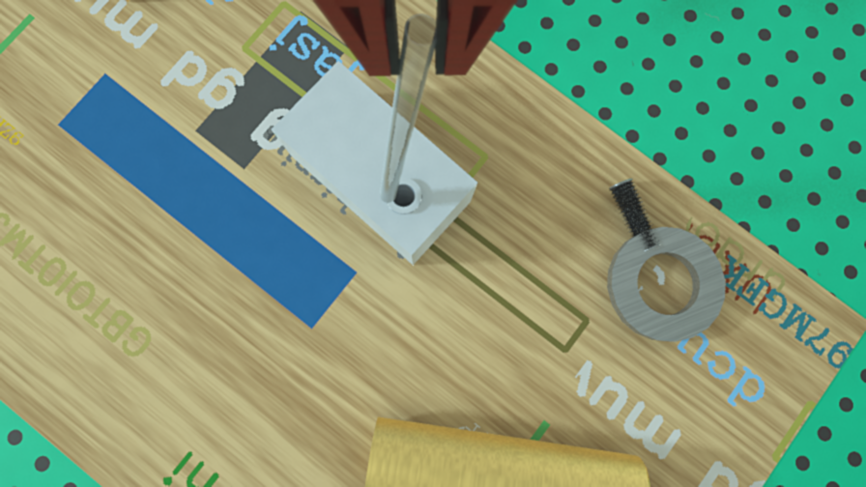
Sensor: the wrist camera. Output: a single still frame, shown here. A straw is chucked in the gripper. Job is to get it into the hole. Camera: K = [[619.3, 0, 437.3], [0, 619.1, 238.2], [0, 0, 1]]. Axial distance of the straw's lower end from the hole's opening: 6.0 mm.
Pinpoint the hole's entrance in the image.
[403, 195]
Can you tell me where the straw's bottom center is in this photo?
[387, 194]
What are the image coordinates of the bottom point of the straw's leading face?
[387, 202]
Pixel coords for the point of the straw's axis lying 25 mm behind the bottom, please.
[392, 174]
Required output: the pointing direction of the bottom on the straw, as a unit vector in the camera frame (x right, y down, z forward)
[-0.13, 0.16, 0.98]
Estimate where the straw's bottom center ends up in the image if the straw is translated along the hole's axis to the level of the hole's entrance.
[388, 198]
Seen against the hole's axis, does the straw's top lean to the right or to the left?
Right
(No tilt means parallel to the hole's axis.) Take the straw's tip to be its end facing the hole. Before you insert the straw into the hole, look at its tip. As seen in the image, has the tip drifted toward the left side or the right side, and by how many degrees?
The left side, 6 degrees
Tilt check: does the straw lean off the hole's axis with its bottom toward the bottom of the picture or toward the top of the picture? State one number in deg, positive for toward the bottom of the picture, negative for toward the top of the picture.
1
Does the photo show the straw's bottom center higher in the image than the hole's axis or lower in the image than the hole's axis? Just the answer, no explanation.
Lower
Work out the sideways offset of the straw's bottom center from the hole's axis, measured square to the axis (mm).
4.9
